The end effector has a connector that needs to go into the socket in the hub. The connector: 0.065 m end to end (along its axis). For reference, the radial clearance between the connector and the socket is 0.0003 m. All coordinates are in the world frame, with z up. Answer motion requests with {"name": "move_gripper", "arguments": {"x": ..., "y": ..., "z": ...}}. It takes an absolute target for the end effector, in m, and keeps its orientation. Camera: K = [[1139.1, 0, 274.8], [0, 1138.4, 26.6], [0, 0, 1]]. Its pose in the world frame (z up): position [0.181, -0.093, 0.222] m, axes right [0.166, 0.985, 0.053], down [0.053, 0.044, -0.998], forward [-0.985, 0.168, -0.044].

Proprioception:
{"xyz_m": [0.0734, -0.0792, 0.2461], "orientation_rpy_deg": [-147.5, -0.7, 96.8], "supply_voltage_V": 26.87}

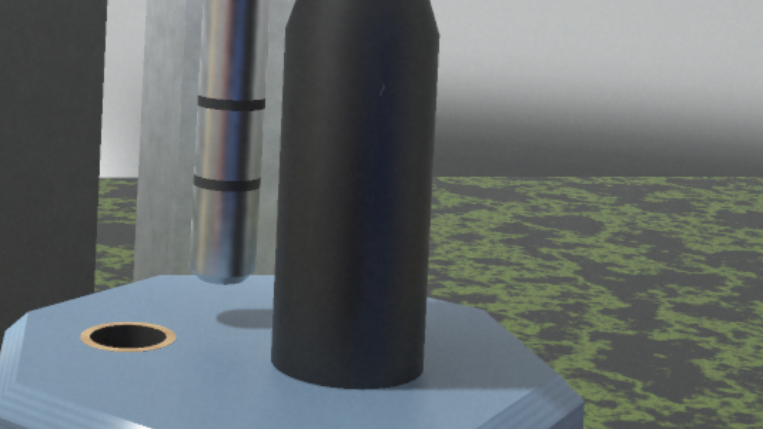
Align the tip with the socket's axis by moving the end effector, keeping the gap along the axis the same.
{"name": "move_gripper", "arguments": {"x": 0.0786, "y": -0.0881, "z": 0.2461}}

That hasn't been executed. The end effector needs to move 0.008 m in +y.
{"name": "move_gripper", "arguments": {"x": 0.0734, "y": -0.0712, "z": 0.2461}}
